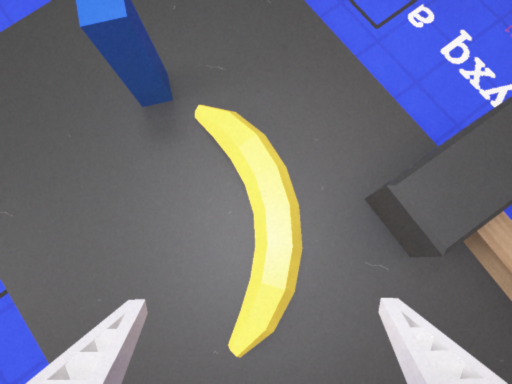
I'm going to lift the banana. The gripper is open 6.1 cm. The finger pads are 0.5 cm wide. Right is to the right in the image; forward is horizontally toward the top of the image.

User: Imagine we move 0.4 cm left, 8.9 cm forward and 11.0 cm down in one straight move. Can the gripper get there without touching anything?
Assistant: Yes

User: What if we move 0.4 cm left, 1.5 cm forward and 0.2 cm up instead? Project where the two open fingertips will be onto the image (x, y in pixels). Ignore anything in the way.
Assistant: [131, 248] and [360, 246]

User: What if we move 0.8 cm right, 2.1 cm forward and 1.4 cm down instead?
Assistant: [189, 231] and [383, 229]

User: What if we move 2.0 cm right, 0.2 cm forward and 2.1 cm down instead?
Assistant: [229, 292] and [419, 291]

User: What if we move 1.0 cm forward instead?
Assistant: [148, 268] and [377, 266]
